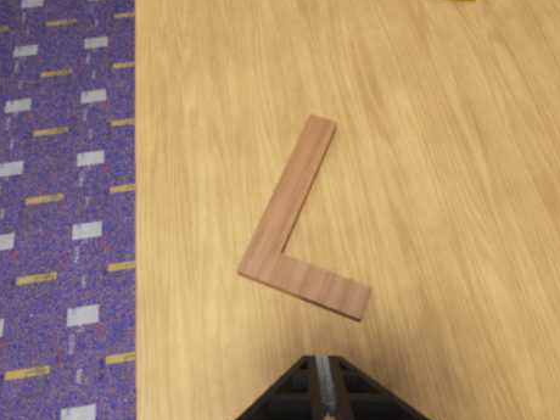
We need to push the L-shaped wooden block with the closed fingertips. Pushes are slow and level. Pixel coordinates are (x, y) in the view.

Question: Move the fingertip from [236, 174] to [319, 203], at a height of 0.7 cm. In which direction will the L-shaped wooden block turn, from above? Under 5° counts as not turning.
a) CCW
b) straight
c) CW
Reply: c
